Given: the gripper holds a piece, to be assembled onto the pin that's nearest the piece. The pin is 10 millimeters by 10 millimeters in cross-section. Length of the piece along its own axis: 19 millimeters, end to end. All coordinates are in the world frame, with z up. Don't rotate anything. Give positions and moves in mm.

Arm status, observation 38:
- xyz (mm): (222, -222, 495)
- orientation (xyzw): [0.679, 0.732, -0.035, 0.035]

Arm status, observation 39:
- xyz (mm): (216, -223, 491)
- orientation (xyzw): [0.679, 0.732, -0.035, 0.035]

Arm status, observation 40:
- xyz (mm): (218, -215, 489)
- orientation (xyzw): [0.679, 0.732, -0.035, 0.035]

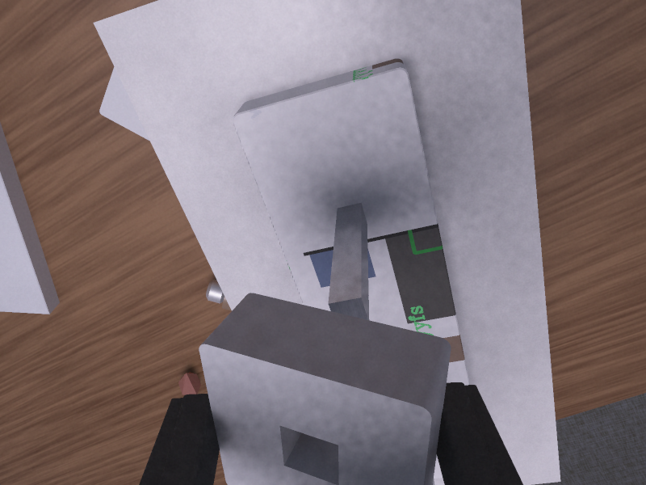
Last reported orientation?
[0.679, 0.732, -0.035, 0.035]
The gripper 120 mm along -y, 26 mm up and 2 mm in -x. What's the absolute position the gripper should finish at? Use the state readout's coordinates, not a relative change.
(216, -335, 515)
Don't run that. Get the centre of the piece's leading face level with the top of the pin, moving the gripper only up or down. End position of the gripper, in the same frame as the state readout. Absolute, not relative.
(218, -215, 456)
